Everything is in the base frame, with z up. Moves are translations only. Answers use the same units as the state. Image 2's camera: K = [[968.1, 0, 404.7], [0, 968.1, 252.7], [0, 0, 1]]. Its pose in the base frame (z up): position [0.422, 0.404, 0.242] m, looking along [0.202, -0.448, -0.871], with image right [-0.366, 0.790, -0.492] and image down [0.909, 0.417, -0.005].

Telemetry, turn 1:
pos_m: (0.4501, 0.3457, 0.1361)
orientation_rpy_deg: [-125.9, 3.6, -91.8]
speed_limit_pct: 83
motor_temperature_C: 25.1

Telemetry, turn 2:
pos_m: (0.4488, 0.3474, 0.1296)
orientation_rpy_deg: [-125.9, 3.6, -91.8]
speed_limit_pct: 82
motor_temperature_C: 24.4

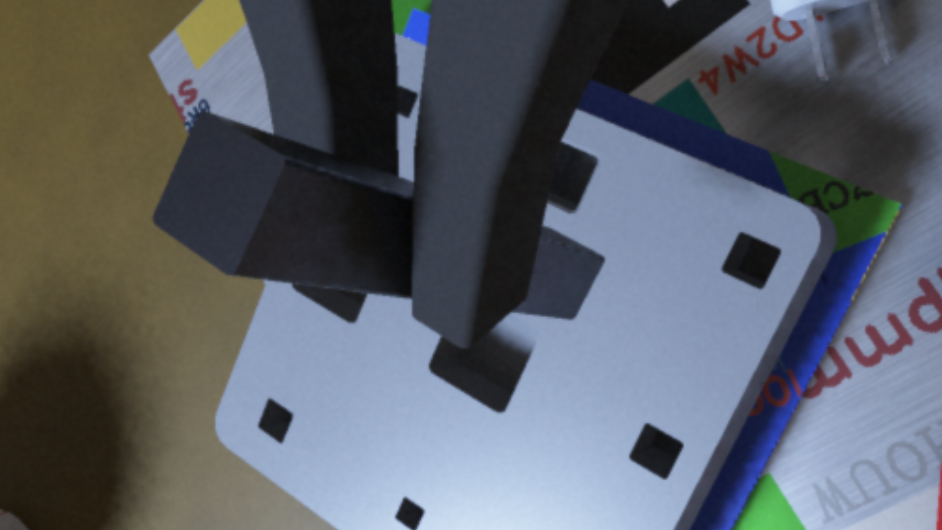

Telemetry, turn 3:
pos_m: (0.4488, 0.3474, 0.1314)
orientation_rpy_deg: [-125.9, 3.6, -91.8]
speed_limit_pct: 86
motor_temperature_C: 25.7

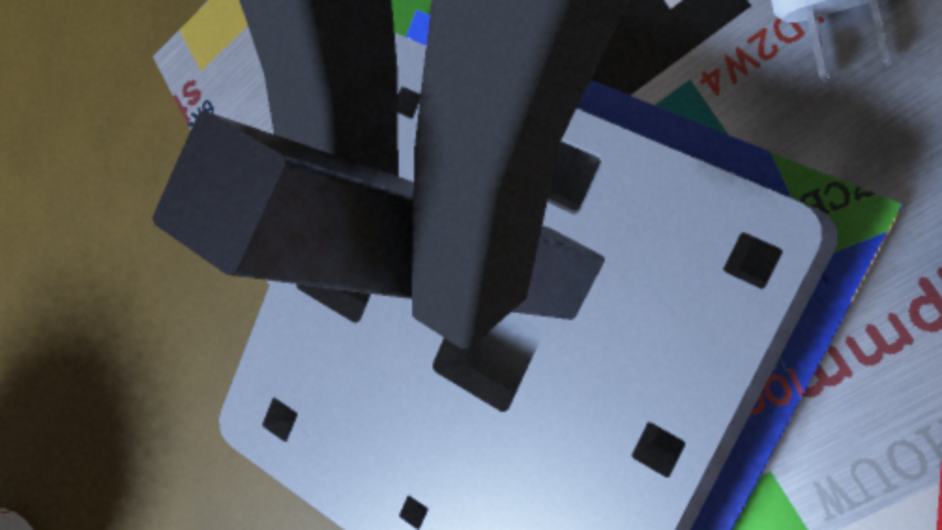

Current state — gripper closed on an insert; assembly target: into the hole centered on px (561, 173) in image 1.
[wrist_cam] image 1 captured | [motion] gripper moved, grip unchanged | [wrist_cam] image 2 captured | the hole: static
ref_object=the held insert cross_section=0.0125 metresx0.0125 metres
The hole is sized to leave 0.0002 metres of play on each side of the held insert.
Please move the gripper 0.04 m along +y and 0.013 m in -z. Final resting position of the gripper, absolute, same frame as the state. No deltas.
(0.4488, 0.3874, 0.1184)
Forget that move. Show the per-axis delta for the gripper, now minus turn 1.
(-0.0013, 0.0017, -0.0047)
